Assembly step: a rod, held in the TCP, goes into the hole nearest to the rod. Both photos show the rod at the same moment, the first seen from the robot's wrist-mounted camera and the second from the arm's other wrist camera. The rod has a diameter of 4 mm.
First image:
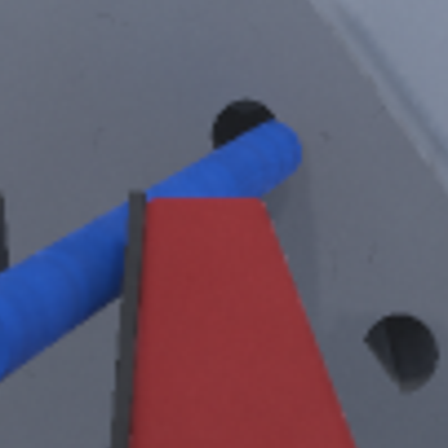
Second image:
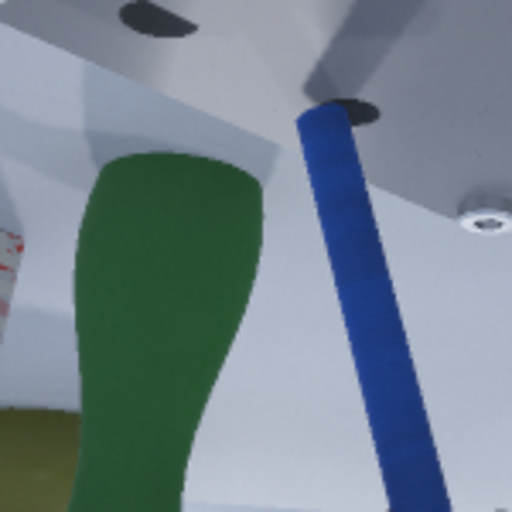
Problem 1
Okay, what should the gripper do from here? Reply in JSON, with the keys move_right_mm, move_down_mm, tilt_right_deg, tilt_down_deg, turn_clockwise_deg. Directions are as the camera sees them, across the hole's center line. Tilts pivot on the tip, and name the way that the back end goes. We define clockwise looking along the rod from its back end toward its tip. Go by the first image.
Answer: {"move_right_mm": -2.0, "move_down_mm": -0.9, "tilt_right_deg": 18, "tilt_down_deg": 2, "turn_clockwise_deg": 0}
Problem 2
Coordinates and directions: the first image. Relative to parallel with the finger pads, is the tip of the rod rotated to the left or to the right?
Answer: Right
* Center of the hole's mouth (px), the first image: (246, 135)
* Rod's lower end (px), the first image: (274, 150)
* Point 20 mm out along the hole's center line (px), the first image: (247, 214)
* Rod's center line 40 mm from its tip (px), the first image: (29, 307)
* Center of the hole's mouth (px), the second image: (349, 112)
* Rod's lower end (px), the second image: (321, 116)
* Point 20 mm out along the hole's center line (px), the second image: (323, 364)
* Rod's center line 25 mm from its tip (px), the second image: (401, 430)
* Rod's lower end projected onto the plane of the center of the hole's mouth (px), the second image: (322, 107)
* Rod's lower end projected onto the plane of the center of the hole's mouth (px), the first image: (274, 148)
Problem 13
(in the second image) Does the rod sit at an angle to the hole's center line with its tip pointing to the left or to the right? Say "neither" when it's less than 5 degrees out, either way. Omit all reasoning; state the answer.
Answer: Left
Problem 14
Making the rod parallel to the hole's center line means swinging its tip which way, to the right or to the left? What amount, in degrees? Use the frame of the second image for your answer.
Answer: Right, 19 degrees
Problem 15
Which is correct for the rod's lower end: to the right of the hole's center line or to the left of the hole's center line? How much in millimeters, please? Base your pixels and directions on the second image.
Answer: Left, 2.2 mm
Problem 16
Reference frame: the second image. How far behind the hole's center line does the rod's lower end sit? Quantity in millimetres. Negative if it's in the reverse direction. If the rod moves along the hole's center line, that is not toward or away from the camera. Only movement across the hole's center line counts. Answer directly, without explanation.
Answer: -0.4
